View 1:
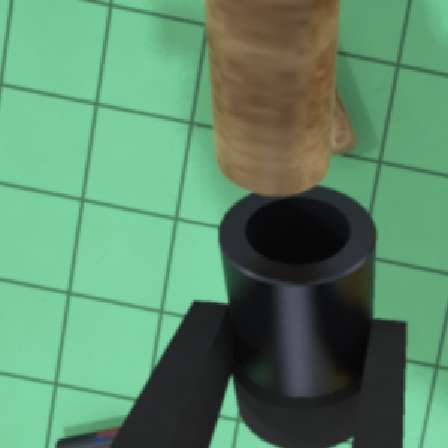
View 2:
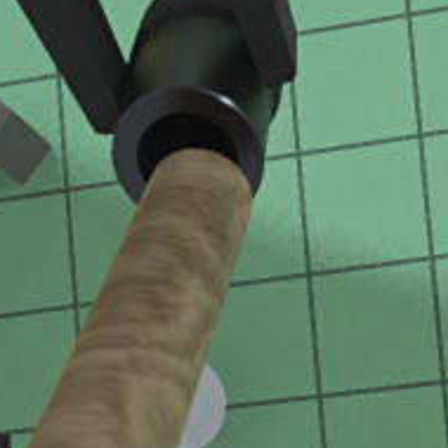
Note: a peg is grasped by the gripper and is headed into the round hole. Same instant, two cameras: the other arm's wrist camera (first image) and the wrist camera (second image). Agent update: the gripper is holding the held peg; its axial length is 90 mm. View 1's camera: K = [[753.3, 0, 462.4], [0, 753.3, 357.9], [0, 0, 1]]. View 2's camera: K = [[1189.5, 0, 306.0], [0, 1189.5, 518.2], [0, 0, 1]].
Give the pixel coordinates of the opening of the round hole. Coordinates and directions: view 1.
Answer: [298, 229]

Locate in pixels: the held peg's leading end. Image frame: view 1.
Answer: [273, 169]

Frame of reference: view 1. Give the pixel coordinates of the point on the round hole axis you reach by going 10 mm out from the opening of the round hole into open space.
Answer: [295, 176]

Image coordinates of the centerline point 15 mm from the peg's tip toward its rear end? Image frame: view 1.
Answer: [273, 77]

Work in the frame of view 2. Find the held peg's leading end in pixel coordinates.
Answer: [203, 192]

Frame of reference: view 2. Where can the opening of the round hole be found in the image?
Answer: [187, 161]

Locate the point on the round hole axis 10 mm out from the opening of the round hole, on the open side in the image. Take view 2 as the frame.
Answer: [180, 192]

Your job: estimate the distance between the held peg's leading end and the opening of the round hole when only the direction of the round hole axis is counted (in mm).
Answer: 10

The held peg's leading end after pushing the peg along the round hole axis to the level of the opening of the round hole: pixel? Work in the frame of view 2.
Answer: [209, 160]

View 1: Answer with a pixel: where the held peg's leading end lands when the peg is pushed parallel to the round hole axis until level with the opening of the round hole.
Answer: [278, 223]

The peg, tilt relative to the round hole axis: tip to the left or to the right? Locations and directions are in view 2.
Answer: Right

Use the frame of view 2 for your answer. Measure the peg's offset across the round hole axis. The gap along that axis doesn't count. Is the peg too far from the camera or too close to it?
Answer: Too close to the camera, by 1 mm.

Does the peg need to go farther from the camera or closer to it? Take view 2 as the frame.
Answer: Farther from the camera, by 1 mm.
